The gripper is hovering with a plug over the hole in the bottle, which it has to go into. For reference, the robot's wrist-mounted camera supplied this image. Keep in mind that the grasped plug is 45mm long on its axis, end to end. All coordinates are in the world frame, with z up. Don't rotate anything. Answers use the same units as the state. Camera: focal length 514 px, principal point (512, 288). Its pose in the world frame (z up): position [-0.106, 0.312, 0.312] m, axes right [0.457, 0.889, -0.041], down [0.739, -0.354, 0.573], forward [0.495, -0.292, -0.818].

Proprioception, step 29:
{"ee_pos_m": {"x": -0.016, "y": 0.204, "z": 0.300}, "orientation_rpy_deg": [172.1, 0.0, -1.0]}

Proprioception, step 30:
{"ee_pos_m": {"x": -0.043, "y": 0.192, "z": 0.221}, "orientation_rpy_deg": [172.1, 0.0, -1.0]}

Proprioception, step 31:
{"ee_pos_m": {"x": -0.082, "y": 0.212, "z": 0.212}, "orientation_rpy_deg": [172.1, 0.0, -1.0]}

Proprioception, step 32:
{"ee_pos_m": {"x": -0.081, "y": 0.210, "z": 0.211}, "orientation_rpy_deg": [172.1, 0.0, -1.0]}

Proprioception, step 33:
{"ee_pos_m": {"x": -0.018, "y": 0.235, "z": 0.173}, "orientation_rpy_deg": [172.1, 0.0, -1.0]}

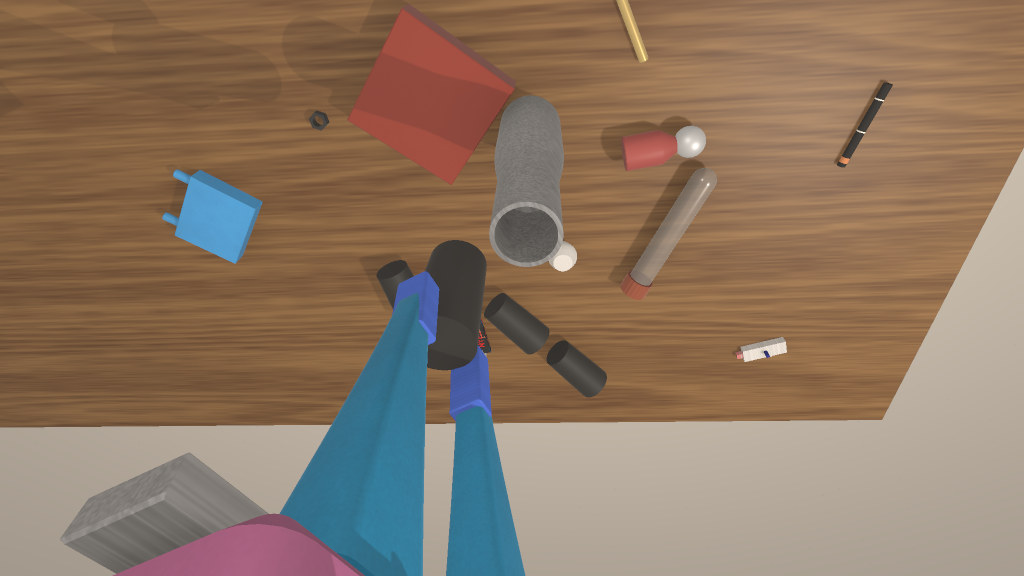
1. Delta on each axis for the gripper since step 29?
{"x": -0.002, "y": 0.031, "z": -0.127}
